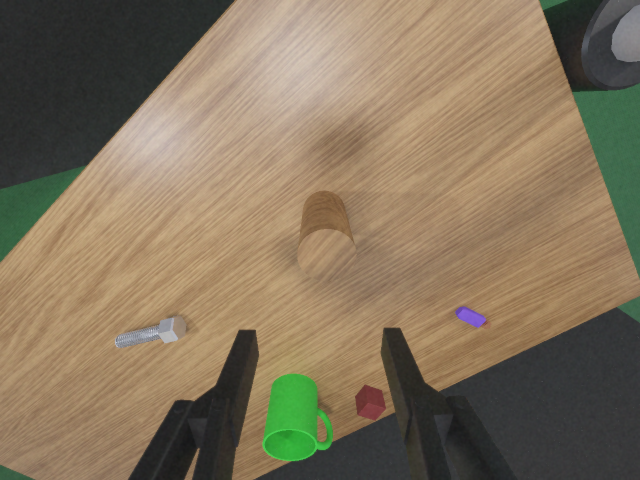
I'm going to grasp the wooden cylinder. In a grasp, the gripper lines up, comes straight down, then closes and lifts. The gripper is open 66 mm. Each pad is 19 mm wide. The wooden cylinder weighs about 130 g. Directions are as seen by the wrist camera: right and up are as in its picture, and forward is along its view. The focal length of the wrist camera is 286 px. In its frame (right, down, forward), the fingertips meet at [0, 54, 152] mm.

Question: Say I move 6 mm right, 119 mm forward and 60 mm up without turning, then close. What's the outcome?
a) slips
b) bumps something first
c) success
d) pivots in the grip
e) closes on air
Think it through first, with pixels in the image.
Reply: Open fingertips: [290, 234] and [360, 233]
Their height above the table: 75 mm
Way in: clear.
The fingers overlap it by 35 mm from their tips.
Width at the pads: 50 mm
Once gripped, the pads press on it head-on.
Weight: about 130 g
Center of mass: [325, 229], 4 mm horizontally from the middle of where it's gripped
The pads can hold that.
Answer: c

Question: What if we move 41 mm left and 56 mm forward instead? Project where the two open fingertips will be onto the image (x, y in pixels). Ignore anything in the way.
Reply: [217, 315] and [308, 314]

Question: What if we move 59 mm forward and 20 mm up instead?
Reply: [275, 287] and [364, 286]

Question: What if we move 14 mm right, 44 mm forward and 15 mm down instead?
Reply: [291, 341] and [387, 340]

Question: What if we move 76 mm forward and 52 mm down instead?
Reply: [278, 374] and [361, 372]

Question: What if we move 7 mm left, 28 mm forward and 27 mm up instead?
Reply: [256, 284] and [361, 282]

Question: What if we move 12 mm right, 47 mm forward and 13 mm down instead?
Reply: [290, 337] and [385, 336]

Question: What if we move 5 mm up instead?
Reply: [257, 333] and [381, 331]

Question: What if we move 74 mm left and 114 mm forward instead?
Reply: [204, 298] and [275, 297]
